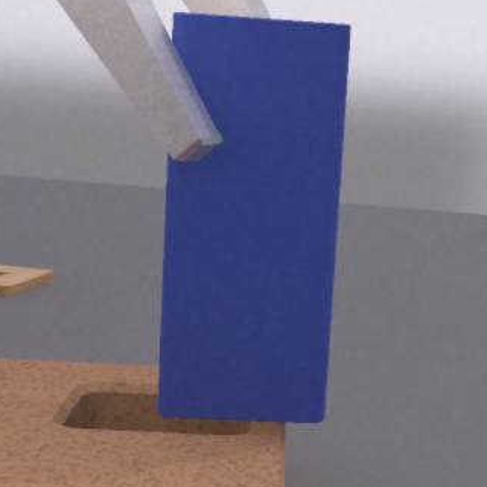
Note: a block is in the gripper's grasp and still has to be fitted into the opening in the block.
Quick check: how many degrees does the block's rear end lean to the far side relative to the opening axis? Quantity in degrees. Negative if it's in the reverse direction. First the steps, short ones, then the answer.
If it were straight, the block would be seen about 73° from end-on
It's seen about 71° from end-on
Its rear end leans 73 - 71 = 2° to the near side, so its leading end points to the far side
Final answer: -2

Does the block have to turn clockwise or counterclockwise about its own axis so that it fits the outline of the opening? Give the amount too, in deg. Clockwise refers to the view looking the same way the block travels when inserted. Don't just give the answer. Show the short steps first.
Across its leading end, its midline runs from (162, 396) to (322, 403)
Matched to the opening, that would run from (162, 395) to (322, 403)
So it's rolled about 1° counterclockwise
Final answer: 1° clockwise

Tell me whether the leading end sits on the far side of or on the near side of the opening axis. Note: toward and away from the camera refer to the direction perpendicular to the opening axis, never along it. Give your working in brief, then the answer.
Leading end at (242, 399), opening at (162, 406)
Gap along the axis ≈ 4.6 mm
Pushed straight in, it lands at (241, 419)
Its miss has a component of 10.4 px to the near side
Scale that way ≈ 1.32 px/mm
Offset = 10.4 / 1.32 = 7.9 mm
Final answer: near side

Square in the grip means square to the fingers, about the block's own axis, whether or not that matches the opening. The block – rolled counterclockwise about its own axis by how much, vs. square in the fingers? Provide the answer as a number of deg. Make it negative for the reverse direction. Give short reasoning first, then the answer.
Across its leading end, its midline runs from (162, 396) to (322, 403)
Square in the fingers, that would run from (176, 384) to (313, 416)
So it's rolled about 30° counterclockwise
Final answer: 30

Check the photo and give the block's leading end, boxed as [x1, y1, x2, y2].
[155, 377, 325, 424]

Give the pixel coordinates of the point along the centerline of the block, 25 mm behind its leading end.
(248, 293)

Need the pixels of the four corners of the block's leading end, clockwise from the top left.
(167, 377), (319, 384), (325, 424), (155, 417)

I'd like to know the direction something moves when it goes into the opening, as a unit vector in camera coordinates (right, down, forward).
[-0.07, 0.99, 0.14]

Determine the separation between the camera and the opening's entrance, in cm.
26.1 cm

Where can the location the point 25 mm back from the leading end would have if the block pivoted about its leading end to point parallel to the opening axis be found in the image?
(248, 292)
